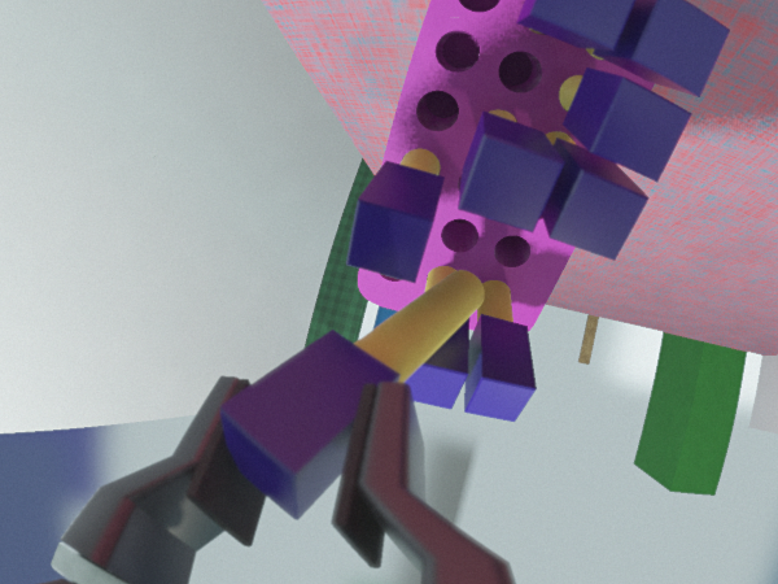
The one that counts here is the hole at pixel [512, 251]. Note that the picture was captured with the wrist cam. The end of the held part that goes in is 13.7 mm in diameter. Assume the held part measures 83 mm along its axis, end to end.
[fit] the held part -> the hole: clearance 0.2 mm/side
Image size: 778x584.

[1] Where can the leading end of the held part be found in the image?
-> (464, 290)
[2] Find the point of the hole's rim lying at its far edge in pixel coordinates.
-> (512, 267)
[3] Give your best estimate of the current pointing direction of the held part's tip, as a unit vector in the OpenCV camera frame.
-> [0.37, -0.36, 0.85]
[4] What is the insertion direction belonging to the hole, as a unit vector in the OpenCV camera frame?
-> [-0.01, -0.58, 0.81]
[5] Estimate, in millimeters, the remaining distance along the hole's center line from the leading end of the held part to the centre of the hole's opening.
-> 31.0 mm
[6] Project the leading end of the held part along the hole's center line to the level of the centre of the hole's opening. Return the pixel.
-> (466, 244)
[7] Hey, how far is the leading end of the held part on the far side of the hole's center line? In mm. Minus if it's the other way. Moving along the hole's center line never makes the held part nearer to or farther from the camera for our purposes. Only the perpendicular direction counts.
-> -4.3
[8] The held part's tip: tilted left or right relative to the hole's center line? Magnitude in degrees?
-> 22° right
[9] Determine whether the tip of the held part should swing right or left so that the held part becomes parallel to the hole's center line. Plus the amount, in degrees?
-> 22° left
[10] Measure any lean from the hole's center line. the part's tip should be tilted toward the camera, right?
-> yes
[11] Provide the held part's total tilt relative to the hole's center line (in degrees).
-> 26
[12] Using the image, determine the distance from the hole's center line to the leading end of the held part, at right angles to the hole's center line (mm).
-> 17.7
